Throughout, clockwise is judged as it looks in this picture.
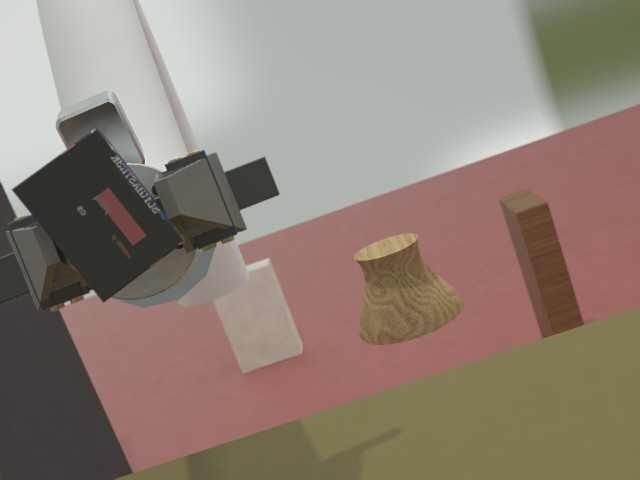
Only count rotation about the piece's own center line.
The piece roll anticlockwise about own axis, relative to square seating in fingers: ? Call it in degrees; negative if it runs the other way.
+16

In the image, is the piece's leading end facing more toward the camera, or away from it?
toward
